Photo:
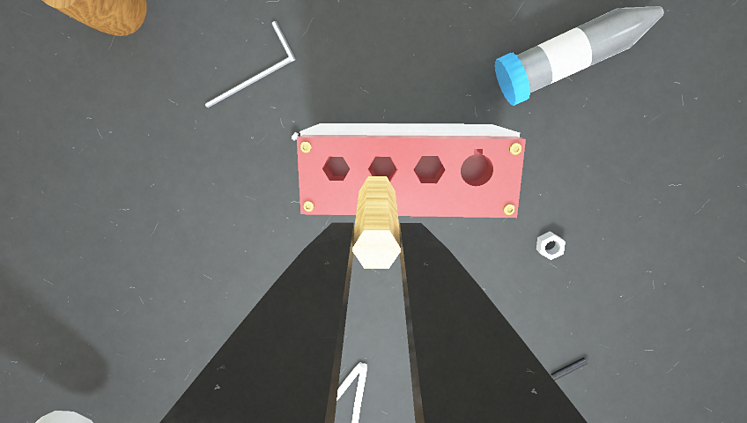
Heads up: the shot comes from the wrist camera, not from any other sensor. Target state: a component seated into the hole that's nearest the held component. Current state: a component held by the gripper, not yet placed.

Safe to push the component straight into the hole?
Not yet. Swing the component's rear end 2° to the left and 7° toward the top of the picture, pivoting on its leading end. Move the component 4.6 mm toward the bottom of the picture. Then guide it straight in.
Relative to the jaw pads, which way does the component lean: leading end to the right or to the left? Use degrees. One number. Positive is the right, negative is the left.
0
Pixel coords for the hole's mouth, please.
(382, 169)
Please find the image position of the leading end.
(377, 191)
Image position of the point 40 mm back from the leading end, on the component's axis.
(376, 235)
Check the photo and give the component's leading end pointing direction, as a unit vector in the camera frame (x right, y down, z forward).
[0.01, -0.40, 0.92]
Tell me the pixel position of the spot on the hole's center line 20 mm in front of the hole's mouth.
(381, 175)
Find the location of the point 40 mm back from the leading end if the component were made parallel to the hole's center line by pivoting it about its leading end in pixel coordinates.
(372, 220)
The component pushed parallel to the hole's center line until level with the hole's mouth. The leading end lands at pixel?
(382, 161)
